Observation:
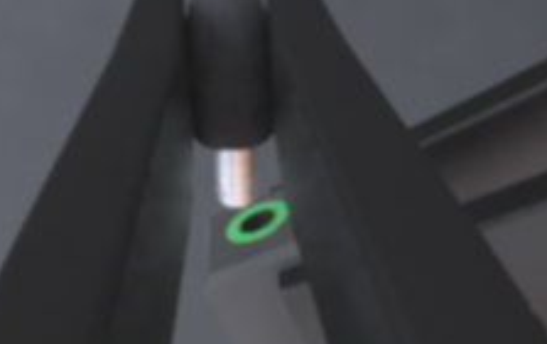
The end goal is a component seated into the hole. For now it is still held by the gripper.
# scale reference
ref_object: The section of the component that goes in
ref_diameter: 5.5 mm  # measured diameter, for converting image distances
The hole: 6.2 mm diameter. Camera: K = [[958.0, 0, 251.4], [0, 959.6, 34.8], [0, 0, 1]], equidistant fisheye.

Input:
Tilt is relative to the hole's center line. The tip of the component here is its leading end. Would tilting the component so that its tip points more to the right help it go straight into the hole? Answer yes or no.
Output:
yes
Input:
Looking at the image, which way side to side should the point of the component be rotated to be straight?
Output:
Right
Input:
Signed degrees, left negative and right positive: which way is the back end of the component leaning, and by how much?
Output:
+19°
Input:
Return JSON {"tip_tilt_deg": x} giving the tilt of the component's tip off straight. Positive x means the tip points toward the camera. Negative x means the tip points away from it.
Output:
{"tip_tilt_deg": -10}
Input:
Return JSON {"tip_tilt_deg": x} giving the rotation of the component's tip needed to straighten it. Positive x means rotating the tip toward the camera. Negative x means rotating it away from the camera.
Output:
{"tip_tilt_deg": 10}
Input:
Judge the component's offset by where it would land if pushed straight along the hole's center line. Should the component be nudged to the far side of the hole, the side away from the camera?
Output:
Yes
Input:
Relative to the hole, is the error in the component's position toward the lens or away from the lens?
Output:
Toward the lens
